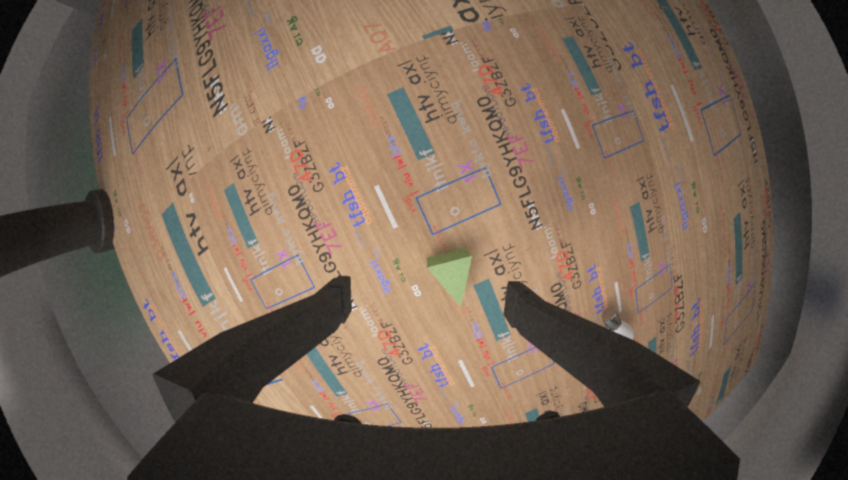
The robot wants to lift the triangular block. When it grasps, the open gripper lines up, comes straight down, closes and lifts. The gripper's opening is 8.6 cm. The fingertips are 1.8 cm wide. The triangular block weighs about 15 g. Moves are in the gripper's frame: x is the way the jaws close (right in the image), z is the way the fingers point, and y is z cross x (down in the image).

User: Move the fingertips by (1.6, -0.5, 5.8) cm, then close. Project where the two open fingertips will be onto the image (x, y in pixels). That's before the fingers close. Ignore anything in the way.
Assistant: (390, 261) and (504, 264)

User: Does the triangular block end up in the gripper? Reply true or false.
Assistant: true
